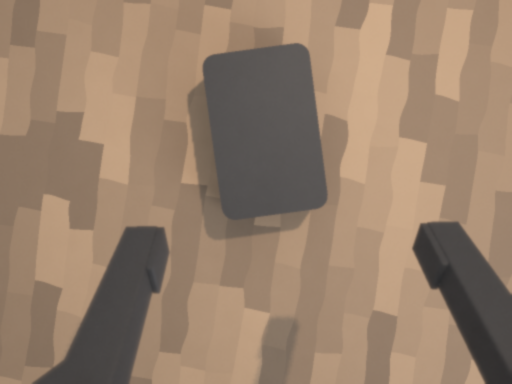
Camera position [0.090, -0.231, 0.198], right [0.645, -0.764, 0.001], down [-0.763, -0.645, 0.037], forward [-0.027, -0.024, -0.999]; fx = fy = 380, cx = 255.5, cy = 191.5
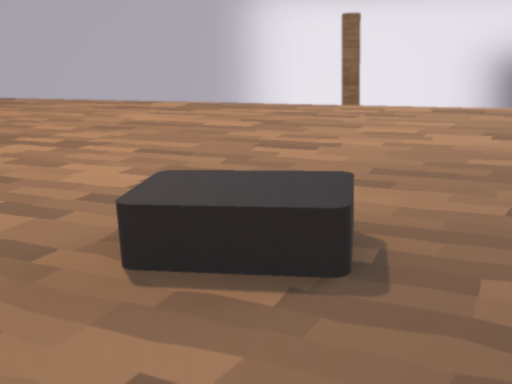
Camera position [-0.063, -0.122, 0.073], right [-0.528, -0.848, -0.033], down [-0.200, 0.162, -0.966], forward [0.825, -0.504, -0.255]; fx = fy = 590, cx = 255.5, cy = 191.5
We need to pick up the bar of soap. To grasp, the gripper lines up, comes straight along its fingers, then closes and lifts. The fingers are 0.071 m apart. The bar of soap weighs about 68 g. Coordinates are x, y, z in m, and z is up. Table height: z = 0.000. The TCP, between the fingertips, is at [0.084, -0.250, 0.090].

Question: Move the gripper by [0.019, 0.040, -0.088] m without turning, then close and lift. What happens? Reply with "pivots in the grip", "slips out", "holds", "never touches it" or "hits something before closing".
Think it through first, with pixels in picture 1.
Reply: Open fingertips: [171, 134] and [309, 132]
Their height above the table: 0.002 m
Way in: a finger hits the bar of soap at [324, 171].
Answer: hits something before closing

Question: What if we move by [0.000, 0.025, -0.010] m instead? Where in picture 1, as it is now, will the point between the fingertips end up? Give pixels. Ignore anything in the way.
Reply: [227, 181]

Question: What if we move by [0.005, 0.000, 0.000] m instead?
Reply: [302, 224]

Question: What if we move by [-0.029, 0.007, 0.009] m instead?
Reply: [203, 309]

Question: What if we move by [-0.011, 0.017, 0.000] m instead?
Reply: [221, 226]
